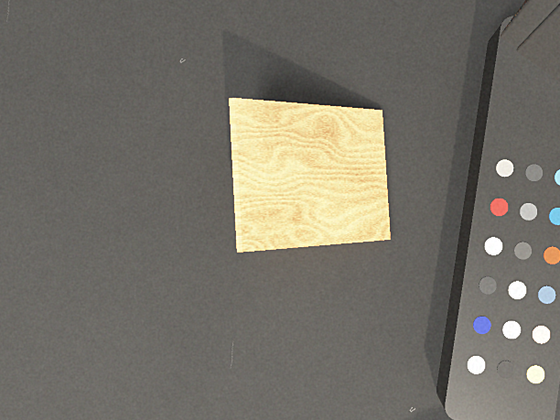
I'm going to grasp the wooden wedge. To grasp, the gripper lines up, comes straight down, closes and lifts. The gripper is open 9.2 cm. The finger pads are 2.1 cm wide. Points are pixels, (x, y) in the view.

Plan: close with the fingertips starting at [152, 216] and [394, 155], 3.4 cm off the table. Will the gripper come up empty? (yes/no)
yes
